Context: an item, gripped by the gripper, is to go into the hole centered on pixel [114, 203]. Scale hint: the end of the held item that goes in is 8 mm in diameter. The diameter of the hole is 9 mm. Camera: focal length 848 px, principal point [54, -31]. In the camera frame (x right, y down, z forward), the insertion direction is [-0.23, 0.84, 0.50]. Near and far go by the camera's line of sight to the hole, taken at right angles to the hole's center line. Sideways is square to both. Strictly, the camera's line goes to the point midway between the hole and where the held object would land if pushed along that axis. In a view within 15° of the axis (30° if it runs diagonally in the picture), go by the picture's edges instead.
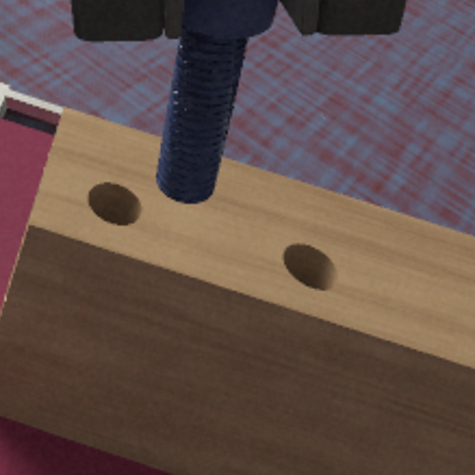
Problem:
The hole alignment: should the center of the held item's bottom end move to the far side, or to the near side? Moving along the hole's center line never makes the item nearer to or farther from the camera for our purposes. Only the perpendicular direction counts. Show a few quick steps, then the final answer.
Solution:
Lower end at [184, 183], hole at [114, 203]
Gap along the axis ≈ 22.1 mm
Pushed straight in, it lands at [137, 292]
Its miss has a component of 70.5 px to the near side
Scale that way ≈ 4.8 px/mm
Offset = 70.5 / 4.8 = 14.7 mm
Final answer: Far side

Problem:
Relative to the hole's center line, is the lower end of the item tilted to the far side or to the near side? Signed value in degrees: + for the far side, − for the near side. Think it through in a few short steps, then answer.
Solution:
If it were straight, the item would be seen about 50° from end-on
It's seen about 46° from end-on
Its back end leans 50 - 46 = 4° to the near side, so its lower end points to the far side
Final answer: 4

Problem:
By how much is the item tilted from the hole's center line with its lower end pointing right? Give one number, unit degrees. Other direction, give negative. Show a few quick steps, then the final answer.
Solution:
Lower end at [184, 183]
20 mm back along its center line: [208, 61]
If it were straight, that would be at [236, 64]
The difference has a component of 26.5 px left
At about 8.56 px/mm, that's 26.5 / 8.56 = 3.1 mm
Its back end leans asin(3.1 / 20) = 9° that way, so its lower end points right
Final answer: 9

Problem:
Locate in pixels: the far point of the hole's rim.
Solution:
[122, 186]

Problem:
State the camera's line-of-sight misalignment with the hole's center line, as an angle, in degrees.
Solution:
47°

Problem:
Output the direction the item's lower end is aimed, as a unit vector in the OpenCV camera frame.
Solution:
[-0.06, 0.86, 0.51]
